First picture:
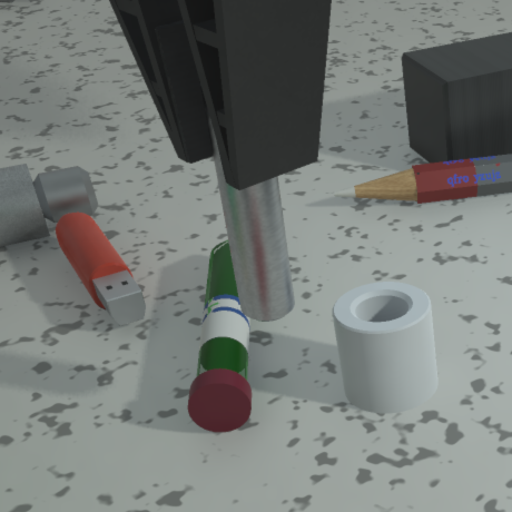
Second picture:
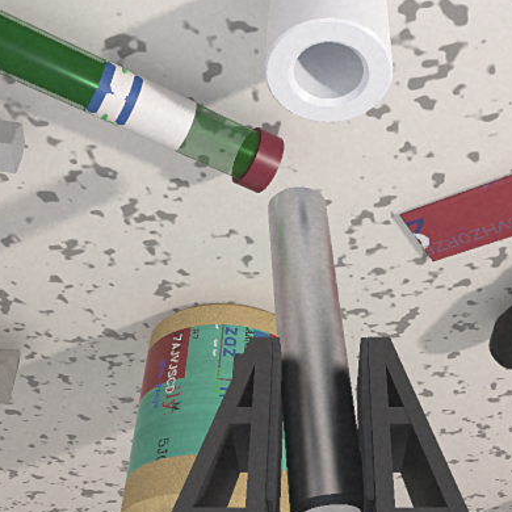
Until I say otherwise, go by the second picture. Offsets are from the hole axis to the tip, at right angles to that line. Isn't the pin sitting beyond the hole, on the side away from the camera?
Yes

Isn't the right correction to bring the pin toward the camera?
Yes

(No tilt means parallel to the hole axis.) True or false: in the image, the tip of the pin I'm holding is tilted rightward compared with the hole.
False

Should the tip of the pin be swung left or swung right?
It should be swung right.

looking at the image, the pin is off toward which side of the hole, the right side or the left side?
the left side

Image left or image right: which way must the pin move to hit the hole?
Image right

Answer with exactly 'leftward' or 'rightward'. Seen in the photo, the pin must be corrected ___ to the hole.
rightward
